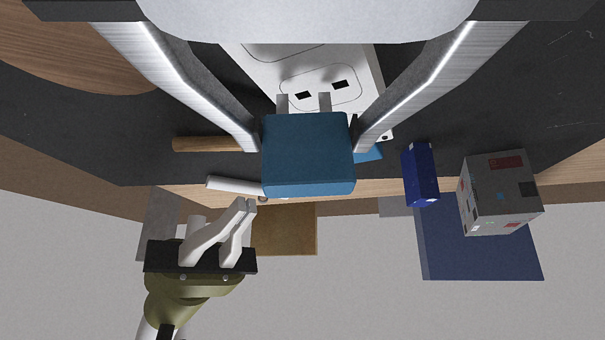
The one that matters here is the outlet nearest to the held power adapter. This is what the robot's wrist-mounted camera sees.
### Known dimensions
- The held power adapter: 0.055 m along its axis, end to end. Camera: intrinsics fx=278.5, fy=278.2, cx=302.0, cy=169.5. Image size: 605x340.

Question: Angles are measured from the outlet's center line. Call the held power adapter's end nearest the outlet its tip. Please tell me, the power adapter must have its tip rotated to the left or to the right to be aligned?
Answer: To the right.
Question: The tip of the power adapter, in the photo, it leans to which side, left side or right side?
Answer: left
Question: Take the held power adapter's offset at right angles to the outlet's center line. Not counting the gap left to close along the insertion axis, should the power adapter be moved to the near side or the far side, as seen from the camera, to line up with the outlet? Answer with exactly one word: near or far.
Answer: far
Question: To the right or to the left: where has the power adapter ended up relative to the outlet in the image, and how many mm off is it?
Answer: To the left, 10 mm
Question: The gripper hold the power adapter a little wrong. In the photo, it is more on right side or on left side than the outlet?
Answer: Left side
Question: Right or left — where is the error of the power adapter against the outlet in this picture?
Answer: Left
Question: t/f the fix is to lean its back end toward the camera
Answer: false
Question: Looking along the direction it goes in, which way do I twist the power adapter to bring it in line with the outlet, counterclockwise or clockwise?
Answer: Twist it 24° counterclockwise.
